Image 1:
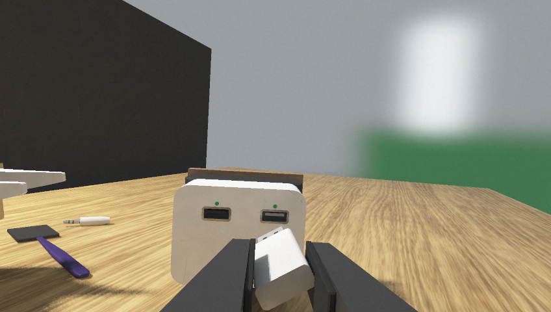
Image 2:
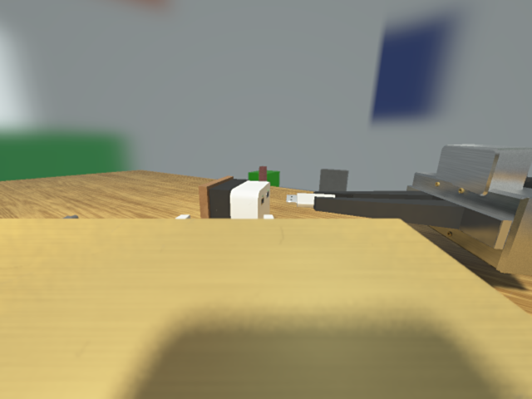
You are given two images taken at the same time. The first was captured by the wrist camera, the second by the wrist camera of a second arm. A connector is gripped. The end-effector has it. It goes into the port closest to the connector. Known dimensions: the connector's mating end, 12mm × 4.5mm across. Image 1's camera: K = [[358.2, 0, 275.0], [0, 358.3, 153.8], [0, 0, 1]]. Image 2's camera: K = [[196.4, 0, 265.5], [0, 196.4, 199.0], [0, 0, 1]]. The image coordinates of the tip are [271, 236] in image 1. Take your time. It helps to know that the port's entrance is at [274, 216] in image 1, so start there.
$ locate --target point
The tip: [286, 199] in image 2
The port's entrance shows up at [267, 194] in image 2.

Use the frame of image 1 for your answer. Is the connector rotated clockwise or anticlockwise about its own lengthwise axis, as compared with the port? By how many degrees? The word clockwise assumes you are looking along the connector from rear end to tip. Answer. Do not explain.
anticlockwise, 29 degrees
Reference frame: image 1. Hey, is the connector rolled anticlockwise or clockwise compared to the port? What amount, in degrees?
anticlockwise, 29 degrees
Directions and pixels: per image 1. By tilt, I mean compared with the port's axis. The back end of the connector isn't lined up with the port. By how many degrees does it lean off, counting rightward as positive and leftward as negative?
+3°
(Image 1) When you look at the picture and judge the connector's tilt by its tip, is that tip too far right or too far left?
The tip is too far left.
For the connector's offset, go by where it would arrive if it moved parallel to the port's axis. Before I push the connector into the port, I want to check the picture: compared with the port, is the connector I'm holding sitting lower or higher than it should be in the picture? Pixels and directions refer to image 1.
lower
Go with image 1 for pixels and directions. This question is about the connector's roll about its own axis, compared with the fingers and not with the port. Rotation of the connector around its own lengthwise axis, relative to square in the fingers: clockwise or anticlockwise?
anticlockwise
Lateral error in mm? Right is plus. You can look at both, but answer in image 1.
-2.0 mm
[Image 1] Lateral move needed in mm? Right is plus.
2.0 mm
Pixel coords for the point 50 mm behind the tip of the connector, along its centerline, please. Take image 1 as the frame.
[284, 282]
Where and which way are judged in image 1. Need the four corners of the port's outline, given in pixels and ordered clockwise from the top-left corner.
[262, 211], [287, 212], [286, 222], [261, 221]
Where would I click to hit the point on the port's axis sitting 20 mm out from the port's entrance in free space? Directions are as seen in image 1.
[275, 226]
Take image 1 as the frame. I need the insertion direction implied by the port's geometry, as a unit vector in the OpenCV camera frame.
[-0.04, -0.04, 1.00]
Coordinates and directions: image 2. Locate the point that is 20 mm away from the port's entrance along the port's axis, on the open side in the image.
[284, 195]
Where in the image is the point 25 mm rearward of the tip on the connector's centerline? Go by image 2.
[308, 200]
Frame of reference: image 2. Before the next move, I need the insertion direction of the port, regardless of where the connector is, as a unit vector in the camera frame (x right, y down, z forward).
[-0.98, -0.06, 0.18]
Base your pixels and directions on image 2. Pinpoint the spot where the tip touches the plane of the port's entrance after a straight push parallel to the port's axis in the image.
[267, 198]
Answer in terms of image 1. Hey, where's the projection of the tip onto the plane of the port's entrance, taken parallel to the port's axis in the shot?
[270, 224]
